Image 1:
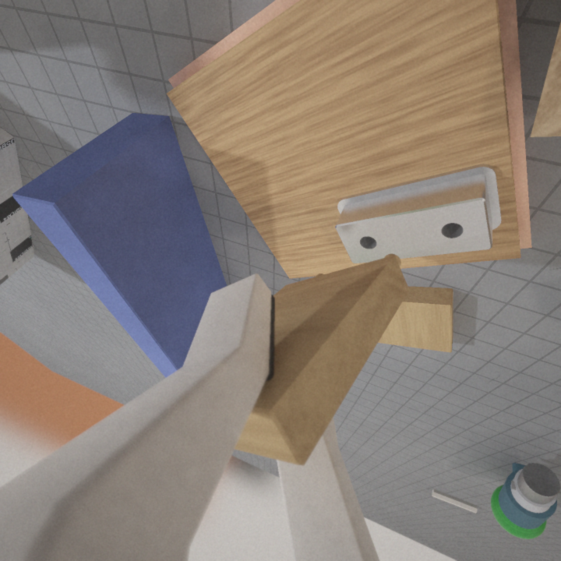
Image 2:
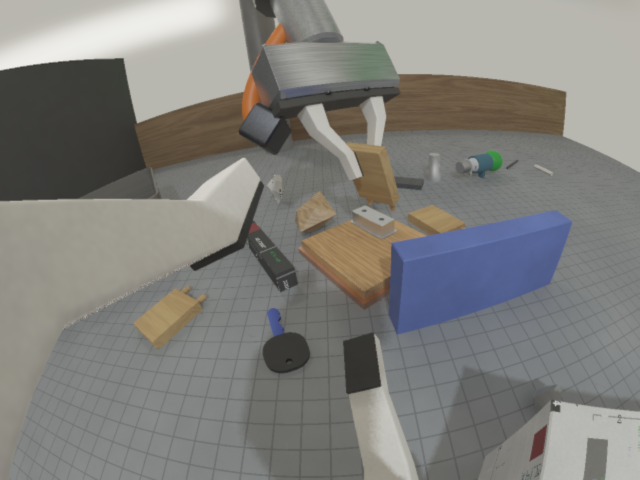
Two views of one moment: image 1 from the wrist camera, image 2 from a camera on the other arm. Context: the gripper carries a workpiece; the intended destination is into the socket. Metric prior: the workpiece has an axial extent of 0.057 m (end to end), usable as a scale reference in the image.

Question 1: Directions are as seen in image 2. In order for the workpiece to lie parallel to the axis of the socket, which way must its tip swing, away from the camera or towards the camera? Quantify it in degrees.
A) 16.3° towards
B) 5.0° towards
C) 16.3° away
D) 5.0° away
A
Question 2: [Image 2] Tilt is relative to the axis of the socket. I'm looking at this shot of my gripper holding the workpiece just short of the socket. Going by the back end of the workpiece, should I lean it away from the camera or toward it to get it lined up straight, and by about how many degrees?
Away from the camera, 16.3°
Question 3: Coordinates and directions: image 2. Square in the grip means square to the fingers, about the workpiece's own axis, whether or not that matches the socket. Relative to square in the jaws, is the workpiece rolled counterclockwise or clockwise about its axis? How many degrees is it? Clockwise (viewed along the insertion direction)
Counterclockwise, 11.7°
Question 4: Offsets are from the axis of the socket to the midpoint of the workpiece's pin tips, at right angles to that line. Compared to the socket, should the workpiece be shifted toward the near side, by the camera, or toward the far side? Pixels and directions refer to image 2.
Toward the far side, 9 mm.
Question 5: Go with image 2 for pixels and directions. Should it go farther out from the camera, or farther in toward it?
Farther out from the camera, 9 mm.
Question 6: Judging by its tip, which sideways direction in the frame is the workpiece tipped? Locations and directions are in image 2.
Right
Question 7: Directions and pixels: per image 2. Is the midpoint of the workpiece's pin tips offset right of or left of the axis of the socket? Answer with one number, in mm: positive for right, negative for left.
8
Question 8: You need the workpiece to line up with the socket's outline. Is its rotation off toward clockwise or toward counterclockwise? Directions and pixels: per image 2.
It's off toward counterclockwise.
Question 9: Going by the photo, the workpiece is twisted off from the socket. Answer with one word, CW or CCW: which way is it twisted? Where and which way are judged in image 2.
CCW
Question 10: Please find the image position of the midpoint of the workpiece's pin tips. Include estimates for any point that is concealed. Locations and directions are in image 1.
[355, 270]
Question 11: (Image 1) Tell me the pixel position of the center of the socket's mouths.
[407, 237]
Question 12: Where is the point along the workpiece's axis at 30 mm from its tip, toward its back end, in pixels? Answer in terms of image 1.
[299, 330]
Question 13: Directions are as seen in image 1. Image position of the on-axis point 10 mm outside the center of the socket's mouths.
[401, 262]
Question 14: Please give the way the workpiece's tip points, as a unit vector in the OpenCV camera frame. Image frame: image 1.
[0.56, -0.45, 0.70]
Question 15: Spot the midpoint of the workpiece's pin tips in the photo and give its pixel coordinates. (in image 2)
[381, 206]
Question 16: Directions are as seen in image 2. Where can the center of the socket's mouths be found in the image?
[372, 214]
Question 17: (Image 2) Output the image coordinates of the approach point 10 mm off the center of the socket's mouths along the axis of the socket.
[372, 204]
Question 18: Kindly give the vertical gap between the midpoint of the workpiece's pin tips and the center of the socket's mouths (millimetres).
12 mm
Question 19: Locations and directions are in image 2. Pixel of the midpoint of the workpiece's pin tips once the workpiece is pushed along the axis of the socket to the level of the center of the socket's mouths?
[382, 219]
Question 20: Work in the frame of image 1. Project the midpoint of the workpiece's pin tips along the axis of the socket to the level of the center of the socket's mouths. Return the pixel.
[364, 242]
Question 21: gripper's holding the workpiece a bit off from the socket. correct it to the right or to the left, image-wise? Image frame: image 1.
to the right
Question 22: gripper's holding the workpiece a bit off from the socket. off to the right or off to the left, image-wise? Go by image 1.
to the left
